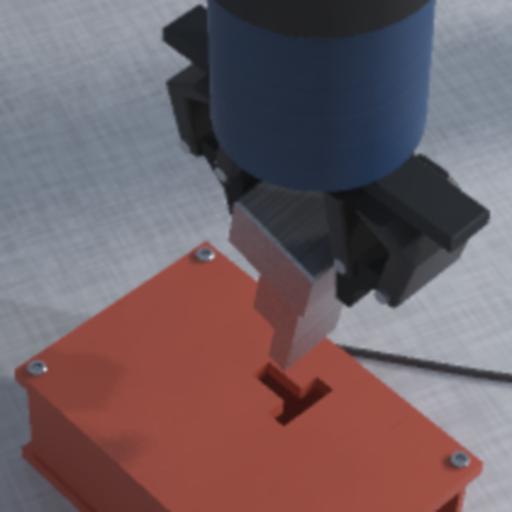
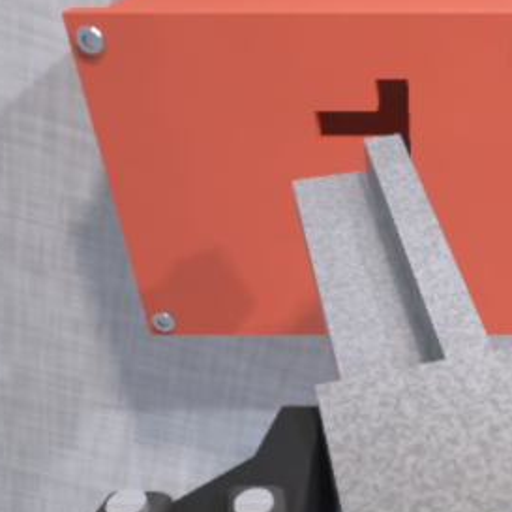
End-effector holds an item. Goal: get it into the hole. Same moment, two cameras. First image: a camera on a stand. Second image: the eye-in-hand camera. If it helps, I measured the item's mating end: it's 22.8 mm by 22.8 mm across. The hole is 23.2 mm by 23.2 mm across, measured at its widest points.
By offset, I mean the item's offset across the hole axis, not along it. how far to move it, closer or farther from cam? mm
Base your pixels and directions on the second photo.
closer, 1 mm
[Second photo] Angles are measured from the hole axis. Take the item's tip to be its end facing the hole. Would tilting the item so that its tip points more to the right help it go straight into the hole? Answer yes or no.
yes
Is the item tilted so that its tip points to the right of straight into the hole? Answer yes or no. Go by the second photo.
no
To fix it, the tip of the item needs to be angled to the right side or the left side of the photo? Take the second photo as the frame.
It needs to be angled to the right side.
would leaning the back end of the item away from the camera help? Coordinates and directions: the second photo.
no
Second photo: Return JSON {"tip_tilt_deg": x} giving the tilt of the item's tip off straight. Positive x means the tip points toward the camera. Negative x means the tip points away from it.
{"tip_tilt_deg": 6.4}
